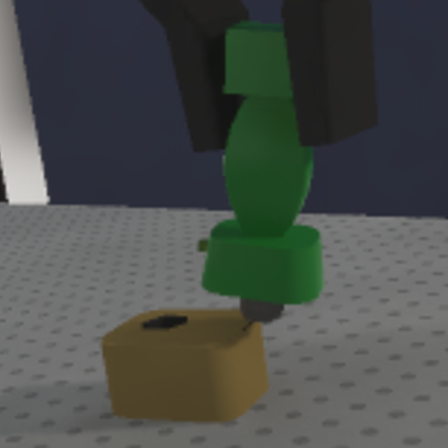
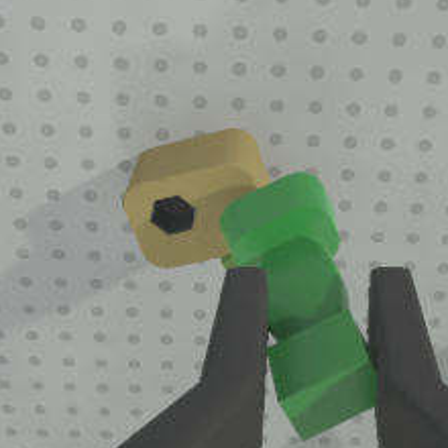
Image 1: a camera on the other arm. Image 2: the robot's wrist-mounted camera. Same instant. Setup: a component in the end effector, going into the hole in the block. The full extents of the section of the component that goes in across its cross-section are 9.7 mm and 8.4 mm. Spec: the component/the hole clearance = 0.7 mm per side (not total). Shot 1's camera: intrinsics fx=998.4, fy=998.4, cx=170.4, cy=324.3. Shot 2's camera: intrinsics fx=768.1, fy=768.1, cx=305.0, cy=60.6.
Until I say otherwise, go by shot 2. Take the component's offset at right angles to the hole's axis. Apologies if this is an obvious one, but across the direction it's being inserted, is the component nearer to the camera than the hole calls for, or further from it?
nearer

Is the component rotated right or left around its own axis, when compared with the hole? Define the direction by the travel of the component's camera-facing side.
left

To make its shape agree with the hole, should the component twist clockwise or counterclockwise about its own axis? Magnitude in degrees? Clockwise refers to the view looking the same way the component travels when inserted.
clockwise, 7.3 degrees

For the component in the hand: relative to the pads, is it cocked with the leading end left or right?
left

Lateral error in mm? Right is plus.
22.8 mm

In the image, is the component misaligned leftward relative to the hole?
No
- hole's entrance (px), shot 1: (164, 322)
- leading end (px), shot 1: (261, 314)
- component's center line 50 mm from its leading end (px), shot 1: (272, 83)
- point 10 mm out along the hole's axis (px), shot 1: (158, 281)
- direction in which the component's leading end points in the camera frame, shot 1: [-0.01, 0.91, 0.41]
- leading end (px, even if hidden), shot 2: (271, 200)
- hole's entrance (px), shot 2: (173, 215)
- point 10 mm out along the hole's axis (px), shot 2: (166, 240)
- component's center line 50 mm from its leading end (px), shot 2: (320, 353)
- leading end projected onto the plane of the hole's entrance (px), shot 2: (272, 194)
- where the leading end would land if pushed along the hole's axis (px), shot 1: (262, 324)

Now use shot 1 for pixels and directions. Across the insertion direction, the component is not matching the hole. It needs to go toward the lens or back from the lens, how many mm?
Back from the lens, 12.0 mm.

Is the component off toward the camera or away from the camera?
toward the camera

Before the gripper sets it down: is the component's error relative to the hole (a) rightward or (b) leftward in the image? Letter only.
a

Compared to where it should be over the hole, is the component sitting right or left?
right

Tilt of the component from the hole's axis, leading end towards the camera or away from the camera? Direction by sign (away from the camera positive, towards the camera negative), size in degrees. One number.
7.9

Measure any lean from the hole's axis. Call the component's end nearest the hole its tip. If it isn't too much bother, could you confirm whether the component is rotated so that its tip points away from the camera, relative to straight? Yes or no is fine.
Yes

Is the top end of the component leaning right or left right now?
Right
